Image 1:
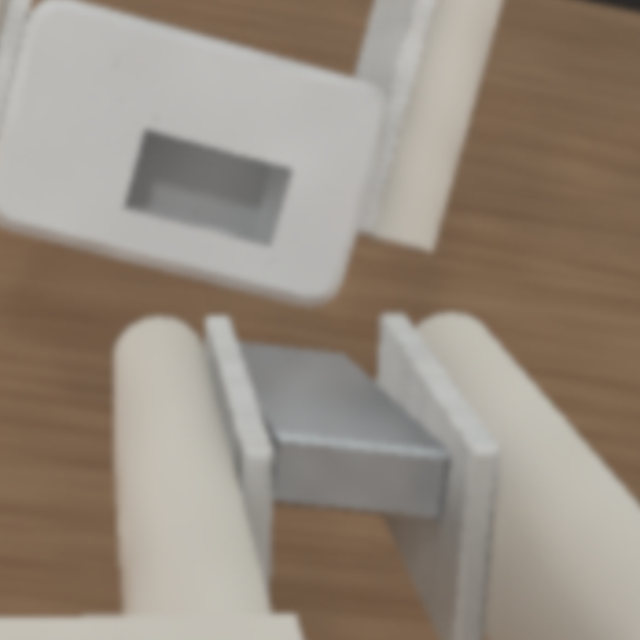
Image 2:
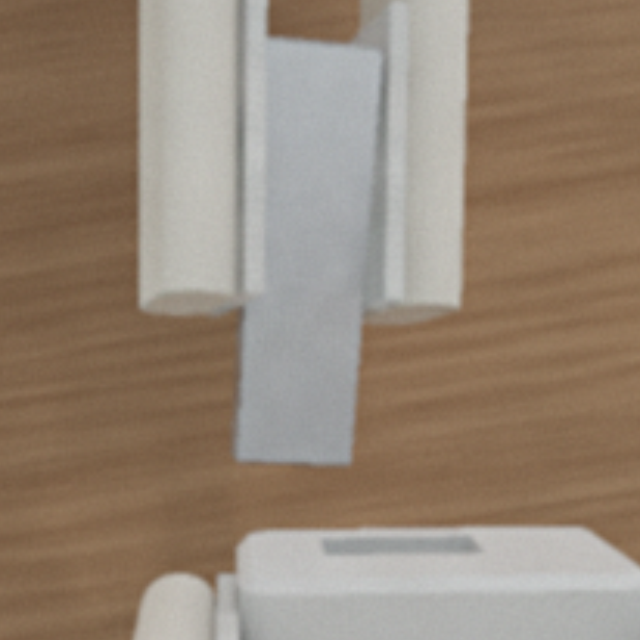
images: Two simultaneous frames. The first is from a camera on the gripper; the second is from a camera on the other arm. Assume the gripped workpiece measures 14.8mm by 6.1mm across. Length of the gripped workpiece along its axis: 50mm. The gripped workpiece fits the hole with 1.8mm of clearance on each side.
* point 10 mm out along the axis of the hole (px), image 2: (401, 460)
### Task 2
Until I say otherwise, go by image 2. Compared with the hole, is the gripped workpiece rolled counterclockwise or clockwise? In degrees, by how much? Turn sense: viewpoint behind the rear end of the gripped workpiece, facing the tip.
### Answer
8.4° counterclockwise
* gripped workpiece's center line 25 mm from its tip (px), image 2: (302, 264)
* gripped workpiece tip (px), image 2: (289, 462)
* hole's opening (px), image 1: (208, 188)
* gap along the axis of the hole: 7 mm
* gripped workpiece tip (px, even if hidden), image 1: (275, 371)
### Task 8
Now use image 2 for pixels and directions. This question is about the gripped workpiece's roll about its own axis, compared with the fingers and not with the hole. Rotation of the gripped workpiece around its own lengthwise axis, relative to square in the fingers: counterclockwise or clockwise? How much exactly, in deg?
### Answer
7.3° clockwise
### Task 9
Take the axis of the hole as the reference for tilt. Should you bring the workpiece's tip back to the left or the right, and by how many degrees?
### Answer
The right, 3.9°
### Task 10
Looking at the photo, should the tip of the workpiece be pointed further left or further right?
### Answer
It should be pointed further right.
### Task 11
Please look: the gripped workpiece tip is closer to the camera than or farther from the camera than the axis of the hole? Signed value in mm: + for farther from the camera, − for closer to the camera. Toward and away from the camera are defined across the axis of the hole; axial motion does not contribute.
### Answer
17
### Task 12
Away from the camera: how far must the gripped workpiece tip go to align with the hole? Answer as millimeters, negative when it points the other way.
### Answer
-17
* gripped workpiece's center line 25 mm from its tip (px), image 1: (309, 415)
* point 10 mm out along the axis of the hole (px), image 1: (222, 194)
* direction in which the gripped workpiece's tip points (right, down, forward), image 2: [-0.06, 0.96, 0.26]
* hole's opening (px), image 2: (400, 545)
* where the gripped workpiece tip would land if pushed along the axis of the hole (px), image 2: (289, 517)
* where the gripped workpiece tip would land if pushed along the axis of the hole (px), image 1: (264, 360)
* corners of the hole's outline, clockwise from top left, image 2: (319, 538), (470, 535), (486, 553), (325, 555)
